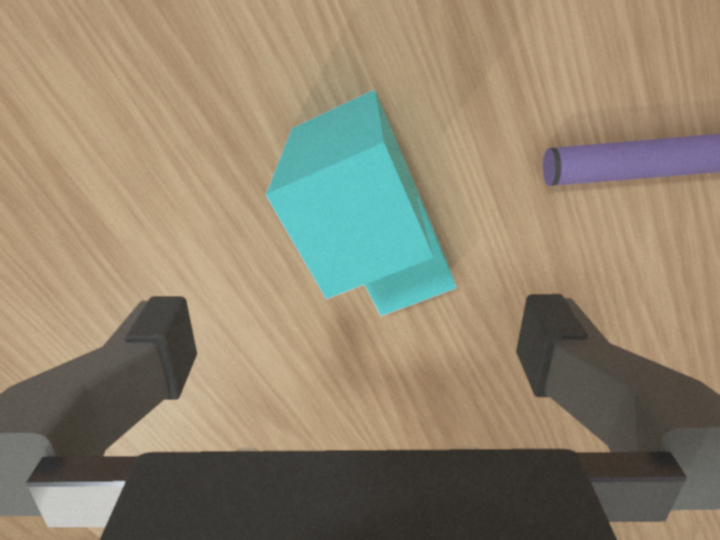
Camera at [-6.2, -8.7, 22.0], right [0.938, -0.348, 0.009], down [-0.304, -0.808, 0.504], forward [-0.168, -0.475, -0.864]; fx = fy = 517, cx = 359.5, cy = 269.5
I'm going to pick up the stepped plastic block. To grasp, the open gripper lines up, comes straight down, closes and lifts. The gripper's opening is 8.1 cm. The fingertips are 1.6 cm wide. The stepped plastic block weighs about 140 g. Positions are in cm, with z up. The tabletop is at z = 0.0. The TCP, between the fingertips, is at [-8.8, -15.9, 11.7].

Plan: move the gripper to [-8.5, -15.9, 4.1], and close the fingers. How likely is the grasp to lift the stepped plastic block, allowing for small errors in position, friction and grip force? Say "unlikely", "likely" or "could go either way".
likely

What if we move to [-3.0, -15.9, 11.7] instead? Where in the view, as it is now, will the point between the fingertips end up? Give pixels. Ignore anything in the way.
[593, 253]

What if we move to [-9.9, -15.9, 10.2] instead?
[318, 304]

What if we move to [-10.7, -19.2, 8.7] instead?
[339, 363]

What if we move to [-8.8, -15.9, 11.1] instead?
[356, 311]
